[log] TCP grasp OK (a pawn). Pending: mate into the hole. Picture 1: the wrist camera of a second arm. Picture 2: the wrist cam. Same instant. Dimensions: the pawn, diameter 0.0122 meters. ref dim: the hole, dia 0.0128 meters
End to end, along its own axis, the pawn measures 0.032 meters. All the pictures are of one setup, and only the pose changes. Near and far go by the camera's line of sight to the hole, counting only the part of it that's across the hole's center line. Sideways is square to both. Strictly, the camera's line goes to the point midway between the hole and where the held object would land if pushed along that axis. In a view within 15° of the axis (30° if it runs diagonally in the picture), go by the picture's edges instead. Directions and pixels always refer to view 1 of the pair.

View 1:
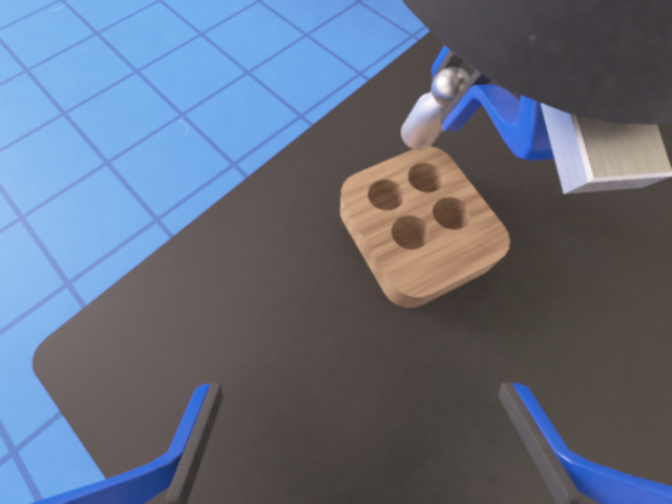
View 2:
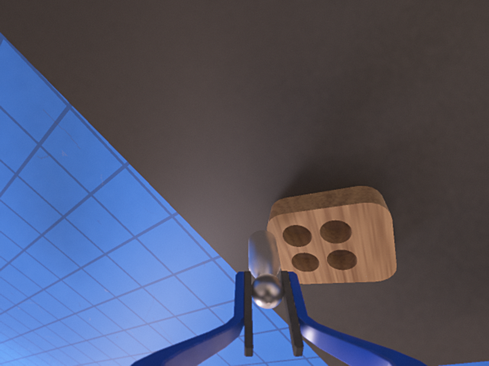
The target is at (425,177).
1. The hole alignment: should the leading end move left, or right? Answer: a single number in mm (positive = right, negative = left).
7.8
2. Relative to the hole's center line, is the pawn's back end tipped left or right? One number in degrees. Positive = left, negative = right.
-12
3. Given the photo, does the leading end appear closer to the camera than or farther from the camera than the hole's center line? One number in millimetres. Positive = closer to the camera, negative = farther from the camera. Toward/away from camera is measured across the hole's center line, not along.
-12.5

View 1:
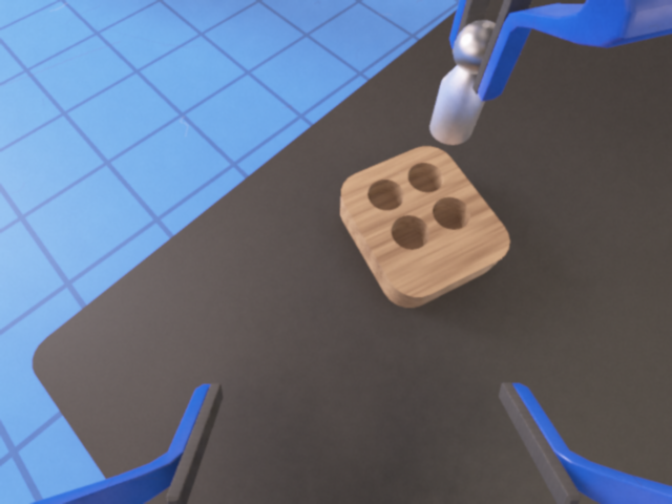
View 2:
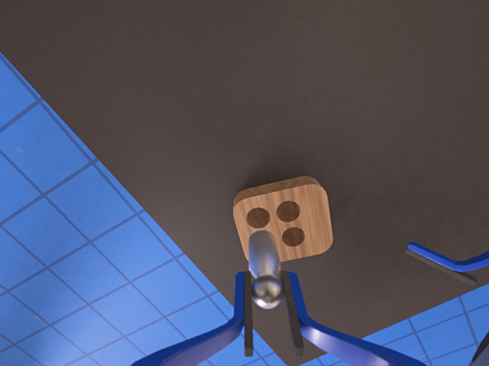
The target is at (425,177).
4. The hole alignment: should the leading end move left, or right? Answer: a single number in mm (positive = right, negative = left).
-1.5
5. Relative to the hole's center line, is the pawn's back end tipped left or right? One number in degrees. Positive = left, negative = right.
3
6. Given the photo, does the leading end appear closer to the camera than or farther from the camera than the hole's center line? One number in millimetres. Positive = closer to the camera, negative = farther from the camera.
-1.1

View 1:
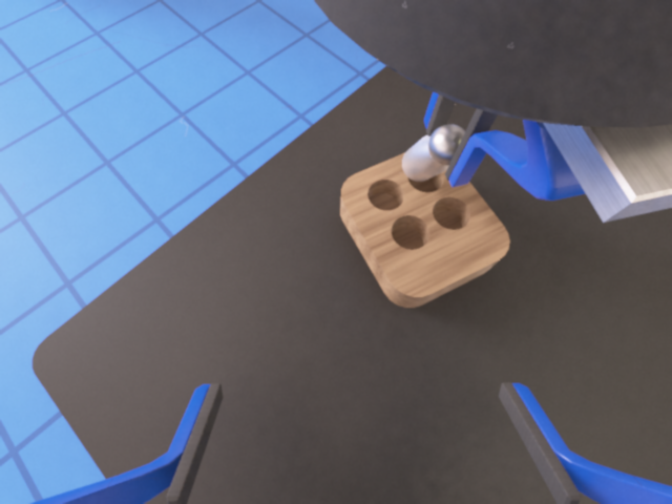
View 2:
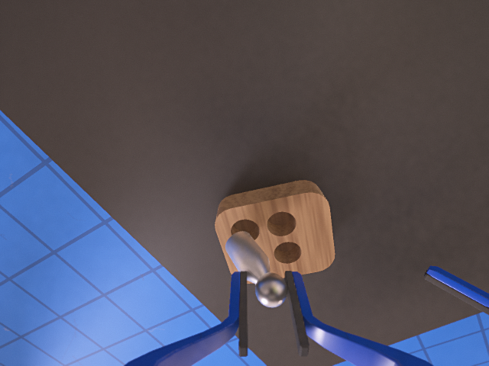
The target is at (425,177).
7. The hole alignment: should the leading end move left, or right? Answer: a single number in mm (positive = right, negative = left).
3.8
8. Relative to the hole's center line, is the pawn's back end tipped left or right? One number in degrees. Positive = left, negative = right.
-13
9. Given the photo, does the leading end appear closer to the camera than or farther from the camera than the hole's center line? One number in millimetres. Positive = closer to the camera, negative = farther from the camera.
-1.1

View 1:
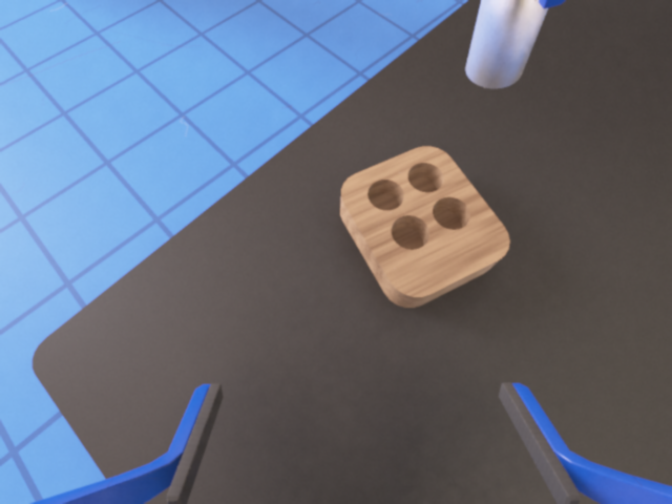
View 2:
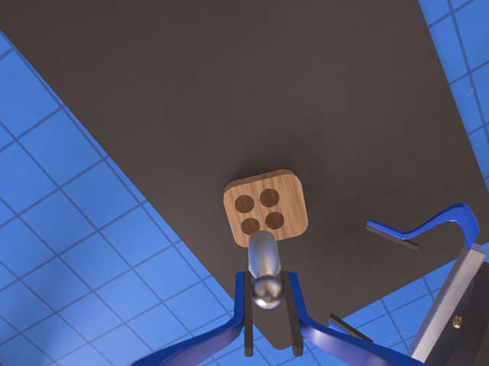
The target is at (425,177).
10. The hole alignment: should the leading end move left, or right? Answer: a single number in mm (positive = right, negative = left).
-5.3
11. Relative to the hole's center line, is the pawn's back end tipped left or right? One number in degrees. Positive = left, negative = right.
7
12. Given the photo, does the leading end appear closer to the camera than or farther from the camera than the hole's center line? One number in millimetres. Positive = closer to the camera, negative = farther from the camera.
3.1
